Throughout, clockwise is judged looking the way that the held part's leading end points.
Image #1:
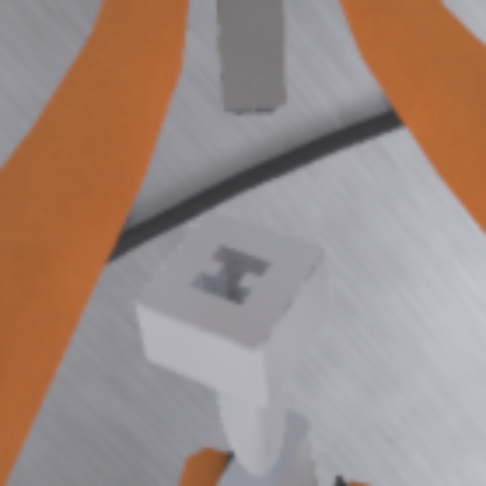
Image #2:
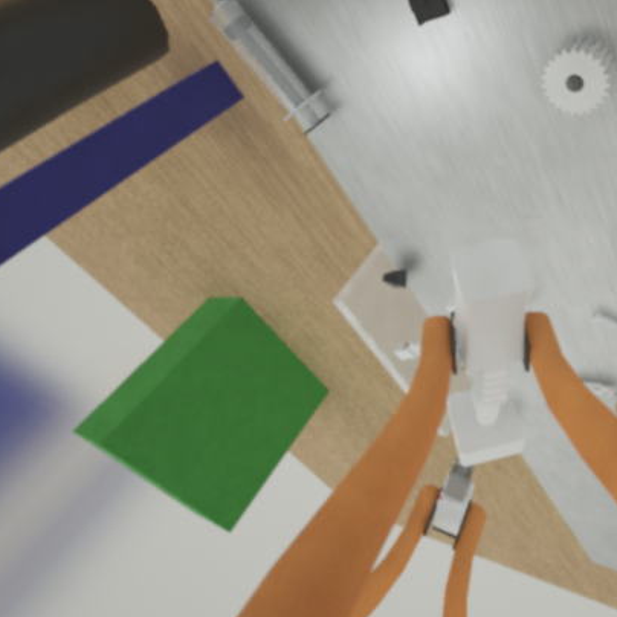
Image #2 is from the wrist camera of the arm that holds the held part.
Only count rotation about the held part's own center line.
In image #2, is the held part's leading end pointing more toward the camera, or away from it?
Away
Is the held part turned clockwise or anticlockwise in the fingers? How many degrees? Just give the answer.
Anticlockwise, 12°
